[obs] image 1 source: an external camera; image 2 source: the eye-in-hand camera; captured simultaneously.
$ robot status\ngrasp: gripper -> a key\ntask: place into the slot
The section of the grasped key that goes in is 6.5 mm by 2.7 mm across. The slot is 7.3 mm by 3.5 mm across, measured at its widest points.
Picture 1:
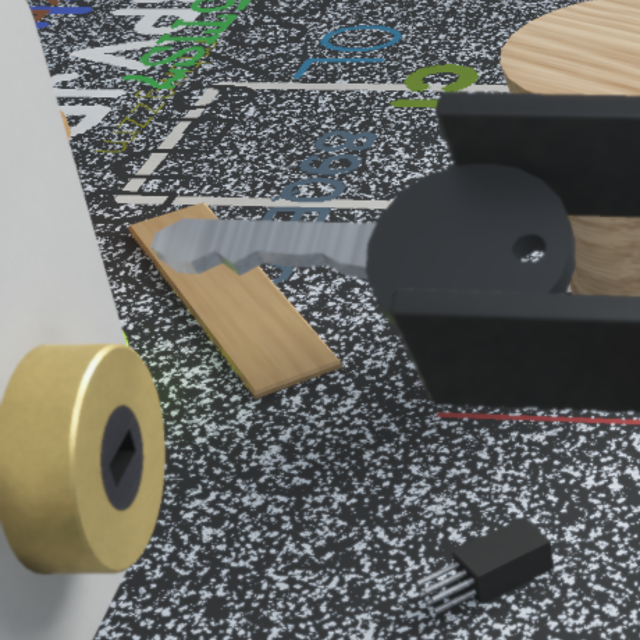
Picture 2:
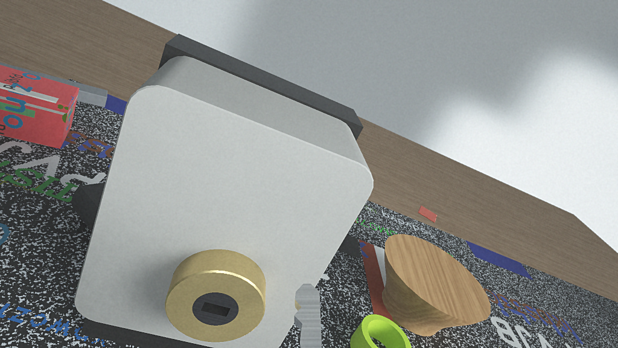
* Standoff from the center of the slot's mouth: 1.9 mm
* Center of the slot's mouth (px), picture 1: (122, 457)
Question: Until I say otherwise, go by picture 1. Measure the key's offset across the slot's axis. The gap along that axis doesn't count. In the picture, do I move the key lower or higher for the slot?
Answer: Move it lower in the picture.
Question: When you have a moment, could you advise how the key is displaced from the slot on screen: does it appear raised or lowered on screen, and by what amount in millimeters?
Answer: Raised, 25.4 mm
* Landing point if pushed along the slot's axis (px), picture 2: (306, 282)
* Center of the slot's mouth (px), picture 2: (215, 309)
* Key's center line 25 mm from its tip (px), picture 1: (354, 251)
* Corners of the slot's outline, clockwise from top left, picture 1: (129, 427), (135, 450), (115, 488), (108, 465)
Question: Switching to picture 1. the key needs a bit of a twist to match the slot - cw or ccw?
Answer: cw
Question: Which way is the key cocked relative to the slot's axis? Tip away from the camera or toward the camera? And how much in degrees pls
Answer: 4 degrees away
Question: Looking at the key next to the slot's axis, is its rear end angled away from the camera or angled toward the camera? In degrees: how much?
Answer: 4 degrees toward
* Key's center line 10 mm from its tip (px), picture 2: (306, 316)
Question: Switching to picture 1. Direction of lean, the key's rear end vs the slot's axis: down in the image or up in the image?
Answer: Down
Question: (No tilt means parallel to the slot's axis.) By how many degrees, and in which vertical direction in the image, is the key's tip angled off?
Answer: 3° up
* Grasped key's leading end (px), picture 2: (306, 287)
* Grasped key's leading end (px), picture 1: (156, 246)
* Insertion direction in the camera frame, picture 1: [-1.00, 0.02, 0.07]
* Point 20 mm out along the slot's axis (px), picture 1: (288, 455)
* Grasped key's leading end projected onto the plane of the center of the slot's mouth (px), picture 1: (141, 246)
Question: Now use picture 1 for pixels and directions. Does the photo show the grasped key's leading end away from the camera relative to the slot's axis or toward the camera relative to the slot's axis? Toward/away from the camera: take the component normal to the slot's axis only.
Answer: Away
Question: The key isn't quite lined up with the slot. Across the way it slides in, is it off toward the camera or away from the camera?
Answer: away
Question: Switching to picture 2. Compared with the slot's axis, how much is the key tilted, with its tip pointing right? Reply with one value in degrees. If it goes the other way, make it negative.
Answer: +5
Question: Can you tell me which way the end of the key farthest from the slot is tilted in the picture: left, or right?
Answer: Left
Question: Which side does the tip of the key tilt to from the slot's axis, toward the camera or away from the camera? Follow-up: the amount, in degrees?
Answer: 1 degree away
